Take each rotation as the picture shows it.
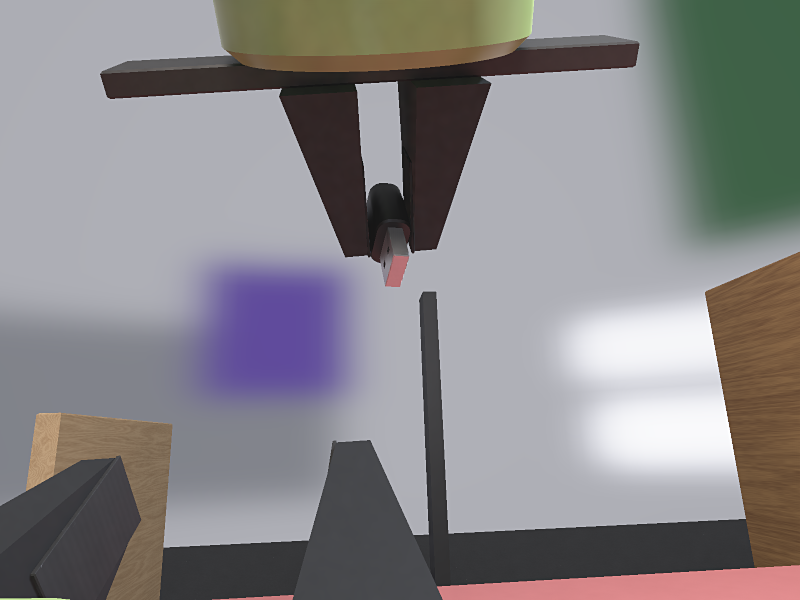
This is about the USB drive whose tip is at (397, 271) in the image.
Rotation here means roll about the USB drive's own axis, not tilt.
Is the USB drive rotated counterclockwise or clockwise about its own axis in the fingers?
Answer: clockwise
